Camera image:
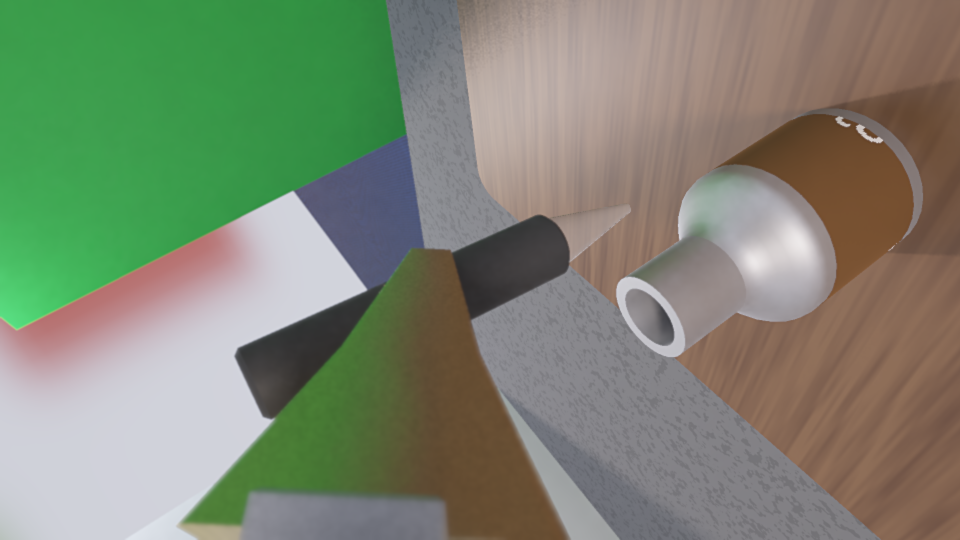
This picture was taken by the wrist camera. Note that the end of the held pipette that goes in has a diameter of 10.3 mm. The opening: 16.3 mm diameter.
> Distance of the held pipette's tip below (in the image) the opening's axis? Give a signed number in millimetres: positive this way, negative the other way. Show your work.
Leading end at (627, 207), opening at (649, 317)
Gap along the axis ≈ 3.3 mm
Pushed straight in, it lands at (638, 200)
Its miss has a component of 102.1 px toward the top of the picture
Scale that way ≈ 4.46 px/mm
Offset = 102.1 / 4.46 = 22.9 mm
Answer: -22.9

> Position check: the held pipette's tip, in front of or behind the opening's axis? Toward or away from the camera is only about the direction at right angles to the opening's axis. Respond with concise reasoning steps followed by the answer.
Leading end at (627, 207), opening at (649, 317)
Gap along the axis ≈ 3.3 mm
Pushed straight in, it lands at (638, 200)
Its miss has a component of 59.1 px toward the viewer
Scale that way ≈ 2.34 px/mm
Offset = 59.1 / 2.34 = 25.3 mm
Answer: in front

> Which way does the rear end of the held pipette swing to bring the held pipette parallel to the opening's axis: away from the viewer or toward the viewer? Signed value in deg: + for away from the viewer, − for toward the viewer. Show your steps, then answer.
If it were straight, the held pipette would be seen about 57° from end-on
It's seen about 53° from end-on
Its rear end leans 57 - 53 = 4° toward the viewer, so its leading end points away from the viewer
Answer: 4
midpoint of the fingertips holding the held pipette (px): (434, 284)
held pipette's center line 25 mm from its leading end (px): (530, 253)
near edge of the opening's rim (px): (664, 309)
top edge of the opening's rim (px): (629, 289)
